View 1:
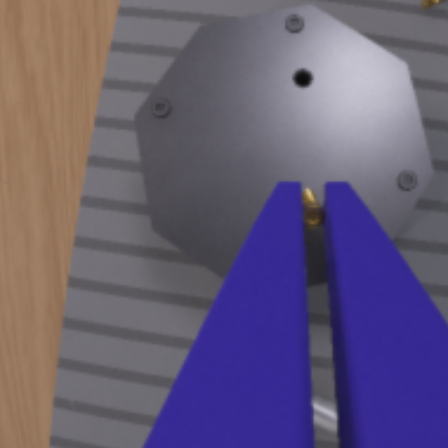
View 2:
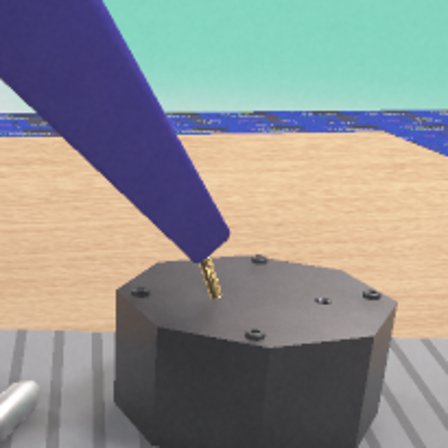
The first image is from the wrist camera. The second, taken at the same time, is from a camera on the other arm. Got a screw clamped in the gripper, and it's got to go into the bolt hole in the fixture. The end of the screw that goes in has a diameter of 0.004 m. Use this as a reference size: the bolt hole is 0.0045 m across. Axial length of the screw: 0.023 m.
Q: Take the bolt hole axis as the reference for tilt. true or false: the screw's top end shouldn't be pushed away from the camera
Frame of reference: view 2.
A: false

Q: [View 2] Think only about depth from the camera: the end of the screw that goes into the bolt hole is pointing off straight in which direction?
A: Away from the camera

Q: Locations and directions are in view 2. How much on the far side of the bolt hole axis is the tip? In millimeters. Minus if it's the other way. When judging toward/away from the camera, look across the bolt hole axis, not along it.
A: -12.6

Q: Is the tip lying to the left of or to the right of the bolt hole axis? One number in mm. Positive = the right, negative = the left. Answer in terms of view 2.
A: -34.0

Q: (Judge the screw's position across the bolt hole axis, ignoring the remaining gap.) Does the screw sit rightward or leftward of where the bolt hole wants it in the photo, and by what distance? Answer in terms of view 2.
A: Leftward, 34.0 mm

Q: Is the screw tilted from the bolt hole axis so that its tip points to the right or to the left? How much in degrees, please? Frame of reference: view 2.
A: Right, 20°

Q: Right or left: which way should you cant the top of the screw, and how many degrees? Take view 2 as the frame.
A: Right, 20 degrees
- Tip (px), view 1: [308, 196]
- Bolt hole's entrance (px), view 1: [303, 78]
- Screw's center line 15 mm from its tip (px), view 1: [311, 209]
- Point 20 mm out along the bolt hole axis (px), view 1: [305, 55]
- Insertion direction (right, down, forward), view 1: [0.00, 0.15, 0.99]
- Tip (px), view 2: [216, 296]
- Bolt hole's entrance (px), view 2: [323, 300]
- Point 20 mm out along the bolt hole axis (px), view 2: [331, 238]
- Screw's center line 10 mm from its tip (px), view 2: [207, 267]
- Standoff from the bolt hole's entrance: 2.5 mm
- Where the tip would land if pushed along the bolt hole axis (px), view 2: [215, 304]
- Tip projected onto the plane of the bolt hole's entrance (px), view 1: [308, 197]

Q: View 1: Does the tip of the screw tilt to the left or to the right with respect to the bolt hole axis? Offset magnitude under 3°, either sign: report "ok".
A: ok
